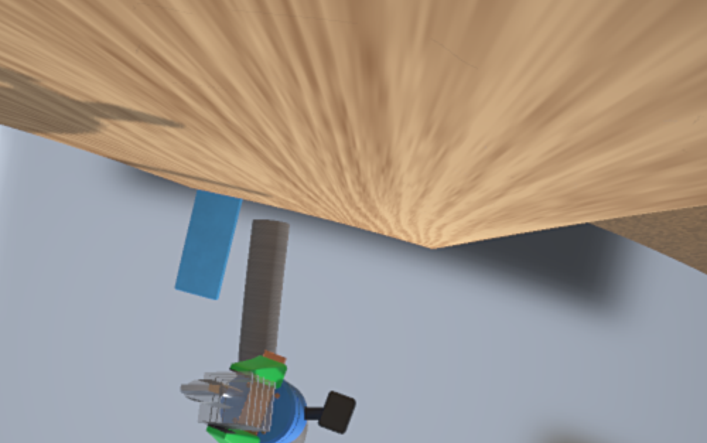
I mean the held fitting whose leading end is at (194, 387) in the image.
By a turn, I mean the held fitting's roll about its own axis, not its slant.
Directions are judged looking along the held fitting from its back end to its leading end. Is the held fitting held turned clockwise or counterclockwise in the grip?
clockwise
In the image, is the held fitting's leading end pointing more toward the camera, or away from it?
toward
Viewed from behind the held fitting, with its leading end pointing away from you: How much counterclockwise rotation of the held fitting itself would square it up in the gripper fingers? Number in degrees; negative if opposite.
17
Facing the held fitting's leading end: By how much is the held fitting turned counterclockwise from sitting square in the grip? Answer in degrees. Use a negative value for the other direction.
17
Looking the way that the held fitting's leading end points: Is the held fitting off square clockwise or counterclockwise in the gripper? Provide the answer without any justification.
clockwise
